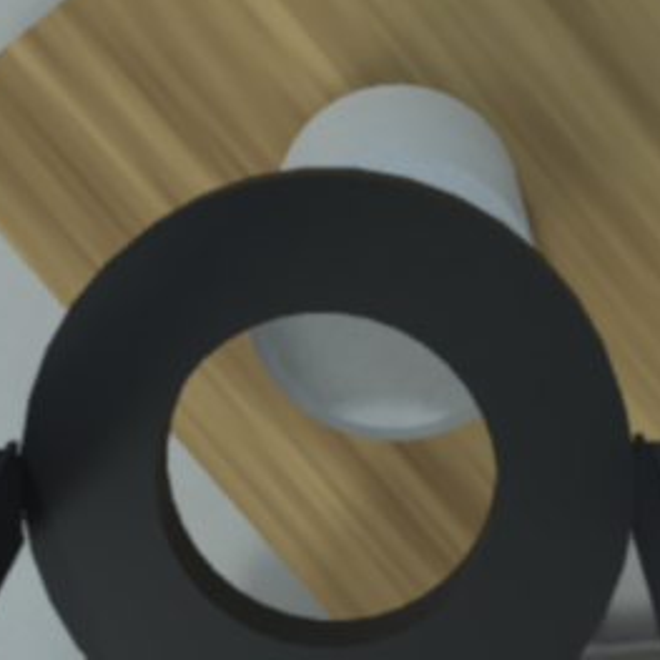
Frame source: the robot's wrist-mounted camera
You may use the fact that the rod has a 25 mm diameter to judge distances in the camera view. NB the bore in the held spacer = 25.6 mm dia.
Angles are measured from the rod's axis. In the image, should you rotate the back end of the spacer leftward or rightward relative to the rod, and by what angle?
Rightward, 3.1°
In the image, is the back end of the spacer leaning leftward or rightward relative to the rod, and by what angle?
Leftward, 3.1°
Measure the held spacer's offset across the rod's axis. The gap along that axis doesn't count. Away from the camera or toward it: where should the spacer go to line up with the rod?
Toward it
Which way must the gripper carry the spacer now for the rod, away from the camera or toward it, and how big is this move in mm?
Toward the camera, 9.9 mm.
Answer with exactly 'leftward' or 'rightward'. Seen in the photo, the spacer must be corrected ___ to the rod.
rightward
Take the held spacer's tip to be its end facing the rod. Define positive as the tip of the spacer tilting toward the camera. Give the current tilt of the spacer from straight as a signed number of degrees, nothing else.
-5.2
